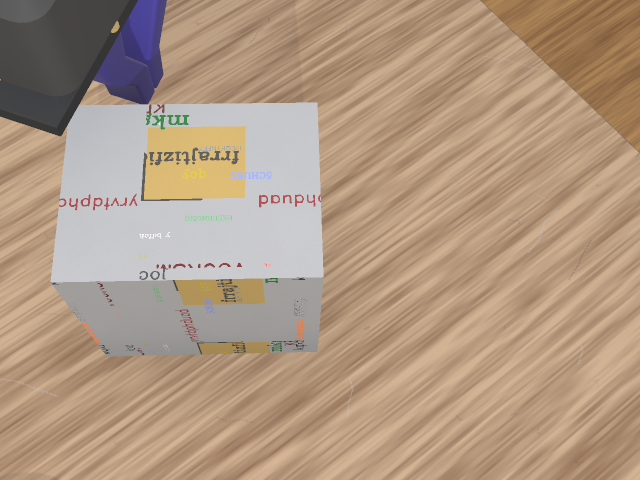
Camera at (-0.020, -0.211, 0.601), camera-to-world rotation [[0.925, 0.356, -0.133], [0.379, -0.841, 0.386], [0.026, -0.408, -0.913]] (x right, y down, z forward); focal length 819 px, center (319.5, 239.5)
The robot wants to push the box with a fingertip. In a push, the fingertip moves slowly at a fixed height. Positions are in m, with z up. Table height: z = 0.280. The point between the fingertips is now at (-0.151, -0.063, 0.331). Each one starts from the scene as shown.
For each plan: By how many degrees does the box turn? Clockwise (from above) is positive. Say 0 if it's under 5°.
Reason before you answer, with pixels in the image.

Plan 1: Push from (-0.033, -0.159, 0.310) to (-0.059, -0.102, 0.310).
Center of mass: (204, 239)
Path: (319, 440) to (314, 273)
Looking along the push, its line passes 0.041 m right of the center of mass.
Pushing on the right turns it counterclockwise.
Answer: -40

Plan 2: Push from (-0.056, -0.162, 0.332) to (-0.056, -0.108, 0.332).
Center of mass: (204, 239)
Path: (254, 410) to (316, 268)
Looking along the push, its line passes 0.045 m right of the center of mass.
Pushing on the right turns it counterclockwise.
Answer: -34

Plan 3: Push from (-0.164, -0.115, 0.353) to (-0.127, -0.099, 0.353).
Center of mass: (204, 239)
Path: (21, 150) to (137, 148)
Looking along the push, its line passes 0.020 m left of the center of mass.
Pushing on the left turns it clockwise.
Answer: 21
